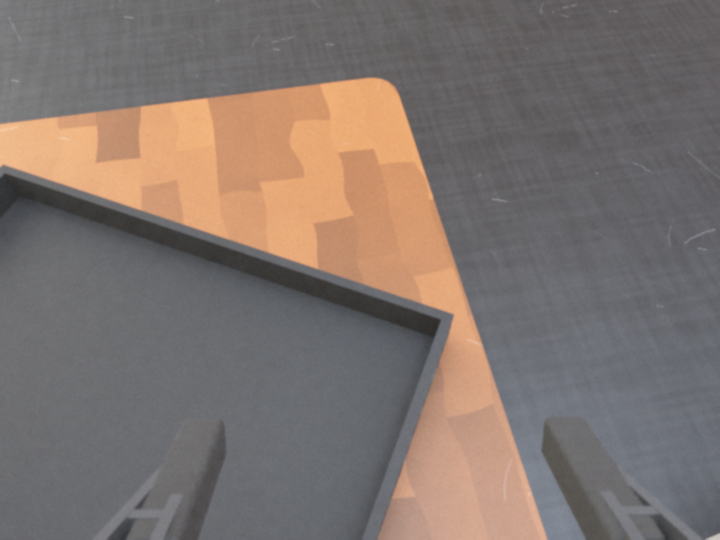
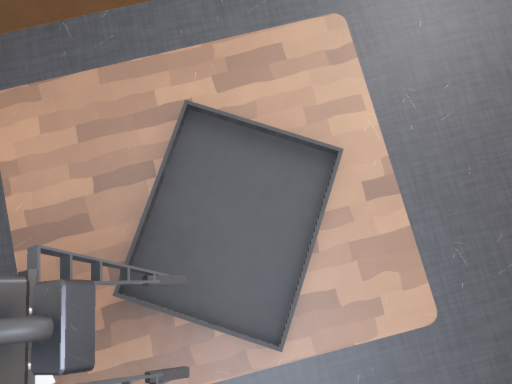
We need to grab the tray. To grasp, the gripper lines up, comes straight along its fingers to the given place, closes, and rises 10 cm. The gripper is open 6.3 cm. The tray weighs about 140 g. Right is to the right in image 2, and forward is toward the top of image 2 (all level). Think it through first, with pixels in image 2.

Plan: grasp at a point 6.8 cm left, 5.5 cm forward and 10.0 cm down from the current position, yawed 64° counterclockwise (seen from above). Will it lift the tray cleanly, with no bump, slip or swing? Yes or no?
Open fingertips: (100, 252) and (158, 276)
Their height above the table: 1.2 cm
Way in: clear.
The fingers overlap it by 1.2 cm from their tips.
Width at the pads: 0.4 cm
Once gripped, the pads press on it head-on.
Weight: about 140 g
Center of mass: (231, 222)
The pads can hold that.
Answer: Yes
